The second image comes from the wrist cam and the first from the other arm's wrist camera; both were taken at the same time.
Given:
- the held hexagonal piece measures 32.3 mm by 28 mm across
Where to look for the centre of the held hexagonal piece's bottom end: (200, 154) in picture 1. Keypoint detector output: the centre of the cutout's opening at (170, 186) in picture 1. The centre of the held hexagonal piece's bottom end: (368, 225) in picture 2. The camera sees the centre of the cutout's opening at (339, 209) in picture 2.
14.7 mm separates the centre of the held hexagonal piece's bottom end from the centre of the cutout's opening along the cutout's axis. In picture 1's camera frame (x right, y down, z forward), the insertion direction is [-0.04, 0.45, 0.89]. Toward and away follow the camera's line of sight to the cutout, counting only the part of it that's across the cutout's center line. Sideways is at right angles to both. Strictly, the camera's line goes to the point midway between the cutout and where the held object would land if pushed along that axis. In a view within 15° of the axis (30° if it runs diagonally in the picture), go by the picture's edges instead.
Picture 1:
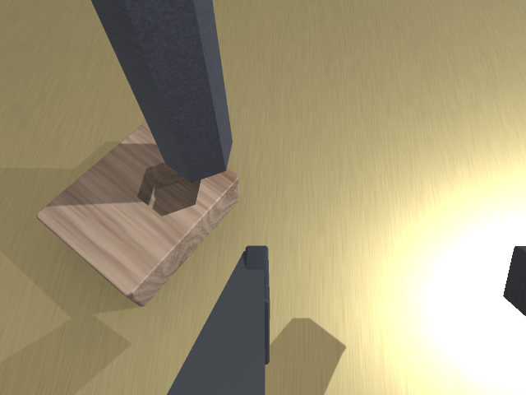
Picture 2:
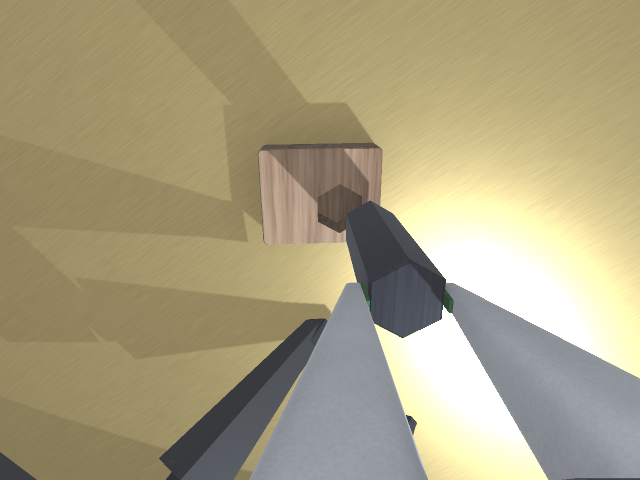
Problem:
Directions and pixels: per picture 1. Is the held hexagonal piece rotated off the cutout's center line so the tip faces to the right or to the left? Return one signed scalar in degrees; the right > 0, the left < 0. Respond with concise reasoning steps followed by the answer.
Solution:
Tip at (200, 154)
50 mm back along its center line: (175, 70)
If it were straight, that would be at (183, 72)
The difference has a component of 6.4 px to the left
At about 2.95 px/mm, that's 6.4 / 2.95 = 2.2 mm
Its tail end leans asin(2.2 / 50) = 3° that way, so its tip points to the right
Final answer: +3
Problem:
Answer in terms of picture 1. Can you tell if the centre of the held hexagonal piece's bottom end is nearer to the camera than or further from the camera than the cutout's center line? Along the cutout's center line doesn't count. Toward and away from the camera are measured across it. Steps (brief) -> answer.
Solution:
Picture 1: tip at (200, 154), cutout at (170, 186)
Picture 2: tip at (368, 225), cutout at (339, 209)
Let g be the gap along the axis, d the offset away from picture 1's camera, and s the offset to the right in picture 1
s ≈ 17.6 mm
In picture 1 it looks 9.1 mm out along the axis: 0.51 g + 0.86 d - 0.08 s = 9.1
In picture 2 it looks 15.0 mm out along the axis: 0.29 g - 0.62 d + 0.73 s = 15.0
Solving: g = 14.8 mm, d = 3.4 mm
Final answer: Further
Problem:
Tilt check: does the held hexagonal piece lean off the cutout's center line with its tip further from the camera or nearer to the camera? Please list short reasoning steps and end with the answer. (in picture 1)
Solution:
Tip at (200, 154)
50 mm back along its center line: (175, 70)
If it were straight, that would be at (183, 72)
The difference has a component of 3.1 px further from the camera
At about 2.18 px/mm, that's 3.1 / 2.18 = 1.4 mm
Its tail end leans asin(1.4 / 50) = 2° that way, so its tip points nearer to the camera
Final answer: Nearer
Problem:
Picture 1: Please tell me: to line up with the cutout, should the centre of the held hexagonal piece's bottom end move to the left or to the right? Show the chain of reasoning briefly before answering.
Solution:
Tip at (200, 154), cutout at (170, 186)
Gap along the axis ≈ 14.7 mm
Pushed straight in, it lands at (203, 170)
Its miss has a component of 36.3 px to the right
Scale that way ≈ 2.06 px/mm
Offset = 36.3 / 2.06 = 17.6 mm
Final answer: Left
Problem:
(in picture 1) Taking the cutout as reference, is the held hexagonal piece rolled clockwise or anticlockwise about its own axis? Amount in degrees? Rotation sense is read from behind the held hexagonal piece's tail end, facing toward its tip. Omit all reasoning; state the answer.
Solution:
1° clockwise
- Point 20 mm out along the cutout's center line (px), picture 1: (161, 164)
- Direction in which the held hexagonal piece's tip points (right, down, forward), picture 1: [0.01, 0.46, 0.89]
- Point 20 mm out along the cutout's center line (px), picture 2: (342, 218)
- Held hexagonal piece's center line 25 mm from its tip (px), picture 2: (375, 238)
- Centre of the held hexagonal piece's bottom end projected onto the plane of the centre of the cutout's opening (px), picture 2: (365, 218)
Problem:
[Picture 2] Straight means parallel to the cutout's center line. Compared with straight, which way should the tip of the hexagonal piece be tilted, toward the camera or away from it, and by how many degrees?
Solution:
Toward the camera, 3°
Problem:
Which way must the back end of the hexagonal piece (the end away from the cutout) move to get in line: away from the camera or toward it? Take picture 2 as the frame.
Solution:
Away from the camera
